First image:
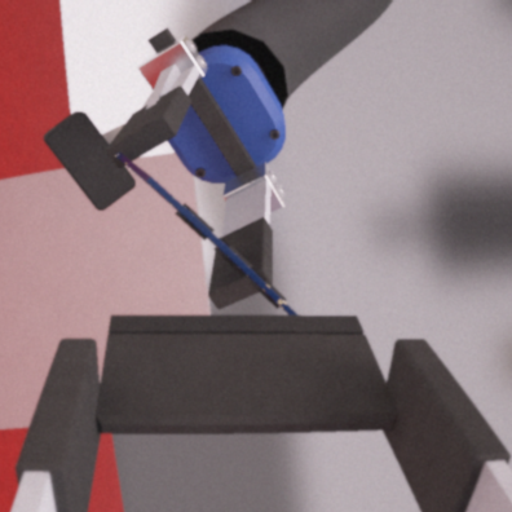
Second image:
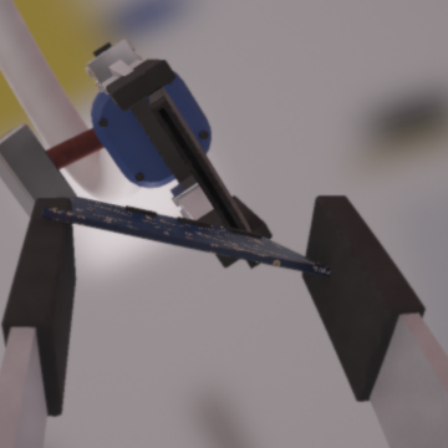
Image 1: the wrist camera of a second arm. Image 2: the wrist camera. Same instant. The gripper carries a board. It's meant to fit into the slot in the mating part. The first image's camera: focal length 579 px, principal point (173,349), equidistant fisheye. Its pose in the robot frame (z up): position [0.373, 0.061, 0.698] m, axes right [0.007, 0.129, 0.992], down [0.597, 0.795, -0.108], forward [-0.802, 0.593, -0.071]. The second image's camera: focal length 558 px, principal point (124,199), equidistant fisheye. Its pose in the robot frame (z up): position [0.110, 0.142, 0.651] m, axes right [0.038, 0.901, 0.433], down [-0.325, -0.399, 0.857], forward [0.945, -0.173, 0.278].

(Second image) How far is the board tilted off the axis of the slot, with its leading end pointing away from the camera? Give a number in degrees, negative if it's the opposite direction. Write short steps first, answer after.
Leading end at (168,218)
50 mm back along its center line: (186,239)
If it were straight, that would be at (177,309)
The difference has a component of 61.5 px nearer to the camera
At about 4.48 px/mm, that's 61.5 / 4.48 = 13.7 mm
Its back end leans asin(13.7 / 50) = 16° that way, so its leading end points further from the camera
Answer: 16
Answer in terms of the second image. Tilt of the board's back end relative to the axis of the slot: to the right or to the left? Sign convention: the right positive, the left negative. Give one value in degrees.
5
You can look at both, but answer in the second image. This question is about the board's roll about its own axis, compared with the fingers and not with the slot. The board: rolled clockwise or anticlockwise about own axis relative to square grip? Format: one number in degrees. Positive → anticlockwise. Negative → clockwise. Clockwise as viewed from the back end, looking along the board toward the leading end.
-13
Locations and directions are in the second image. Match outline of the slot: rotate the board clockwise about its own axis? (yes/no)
yes
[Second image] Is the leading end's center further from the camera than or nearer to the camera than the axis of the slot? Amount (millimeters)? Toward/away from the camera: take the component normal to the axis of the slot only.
4.2 mm further
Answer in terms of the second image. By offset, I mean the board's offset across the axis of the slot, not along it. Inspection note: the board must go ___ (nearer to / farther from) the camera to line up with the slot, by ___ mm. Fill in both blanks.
Nearer to, 4.2 mm
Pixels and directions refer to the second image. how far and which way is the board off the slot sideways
13.8 mm left
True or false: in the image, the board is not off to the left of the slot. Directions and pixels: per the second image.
False
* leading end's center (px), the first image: (235,259)
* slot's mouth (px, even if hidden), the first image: (235,322)
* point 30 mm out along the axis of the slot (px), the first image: (226,261)
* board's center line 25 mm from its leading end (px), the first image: (205,232)
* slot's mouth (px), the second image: (211,189)
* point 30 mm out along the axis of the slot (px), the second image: (225,229)
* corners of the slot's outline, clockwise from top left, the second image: (158,112), (164,108), (258,259), (252,263)
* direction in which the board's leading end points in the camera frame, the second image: [0.01, -0.04, 1.00]
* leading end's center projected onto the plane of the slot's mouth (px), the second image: (167,213)
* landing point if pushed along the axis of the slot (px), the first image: (237,268)
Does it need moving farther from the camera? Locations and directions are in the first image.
Yes.
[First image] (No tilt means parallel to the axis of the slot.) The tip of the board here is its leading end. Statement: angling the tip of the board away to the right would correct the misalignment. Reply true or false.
false
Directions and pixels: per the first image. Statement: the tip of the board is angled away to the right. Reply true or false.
true
